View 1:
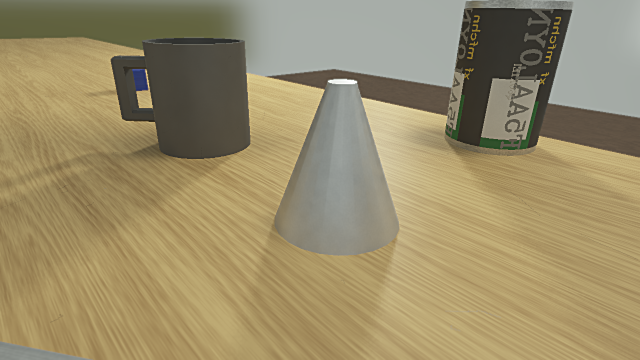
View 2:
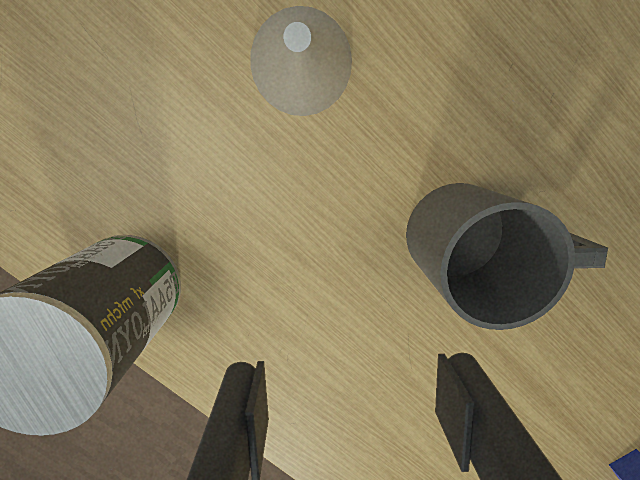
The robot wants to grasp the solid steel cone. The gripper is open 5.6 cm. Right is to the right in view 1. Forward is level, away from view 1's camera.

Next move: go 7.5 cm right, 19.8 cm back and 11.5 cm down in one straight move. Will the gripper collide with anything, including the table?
No
